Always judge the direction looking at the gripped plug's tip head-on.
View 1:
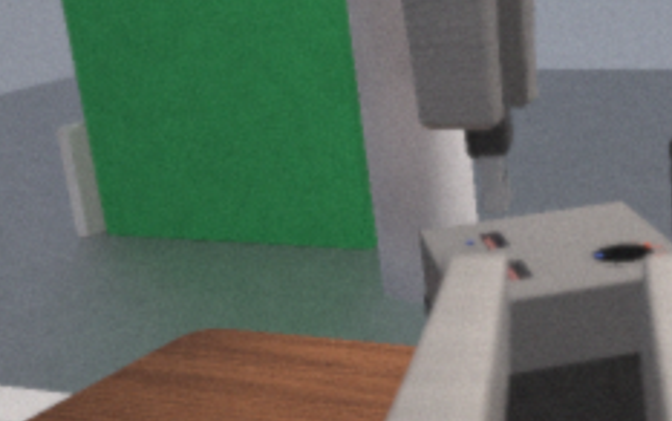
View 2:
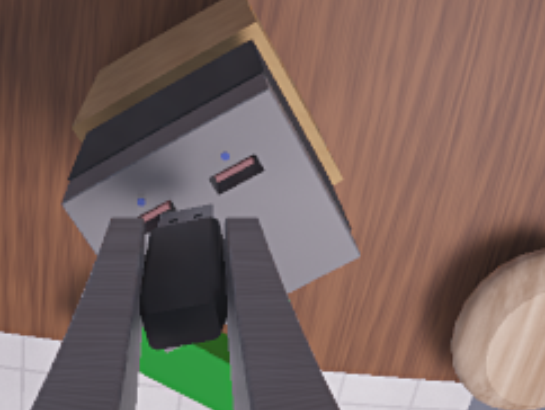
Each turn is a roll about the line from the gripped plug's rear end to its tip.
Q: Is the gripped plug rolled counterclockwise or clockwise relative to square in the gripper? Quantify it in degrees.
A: clockwise, 13°

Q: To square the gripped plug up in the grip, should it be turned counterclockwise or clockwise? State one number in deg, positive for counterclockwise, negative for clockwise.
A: 13
